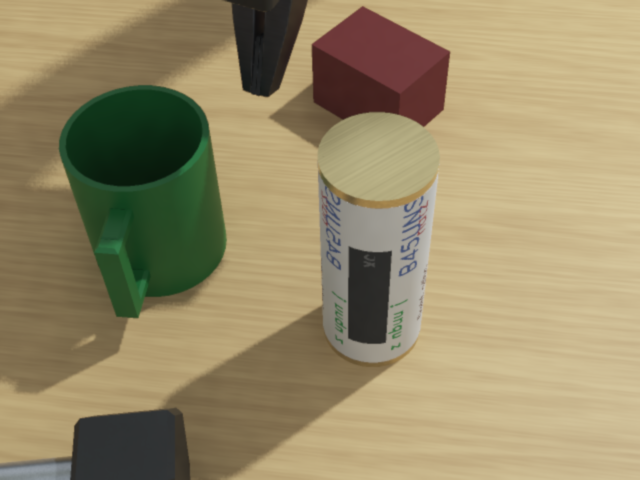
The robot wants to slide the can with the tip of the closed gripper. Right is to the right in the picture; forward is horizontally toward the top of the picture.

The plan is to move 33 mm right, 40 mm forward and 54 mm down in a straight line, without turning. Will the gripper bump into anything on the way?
No.
